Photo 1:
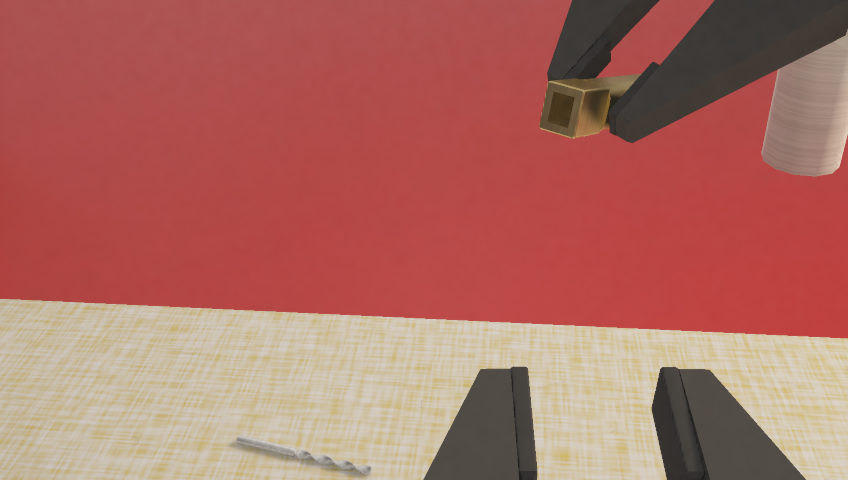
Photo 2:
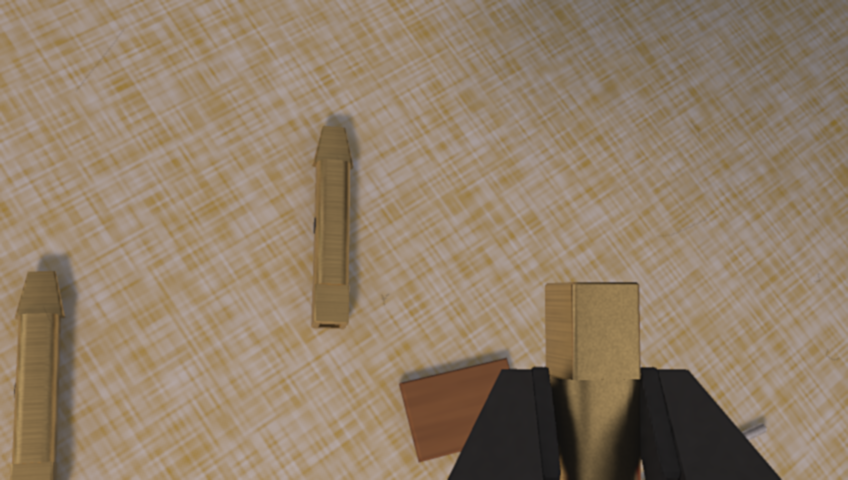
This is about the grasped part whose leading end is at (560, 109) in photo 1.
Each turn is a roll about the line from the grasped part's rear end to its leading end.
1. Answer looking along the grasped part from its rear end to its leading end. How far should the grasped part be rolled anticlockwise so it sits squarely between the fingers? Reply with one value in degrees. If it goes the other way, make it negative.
13.4

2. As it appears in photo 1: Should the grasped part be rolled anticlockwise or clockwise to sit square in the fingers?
clockwise

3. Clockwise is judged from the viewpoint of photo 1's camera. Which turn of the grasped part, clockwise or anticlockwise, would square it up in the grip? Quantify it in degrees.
clockwise, 13.4 degrees

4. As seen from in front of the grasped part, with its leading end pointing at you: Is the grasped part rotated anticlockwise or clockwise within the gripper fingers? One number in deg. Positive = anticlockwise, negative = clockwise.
13.4
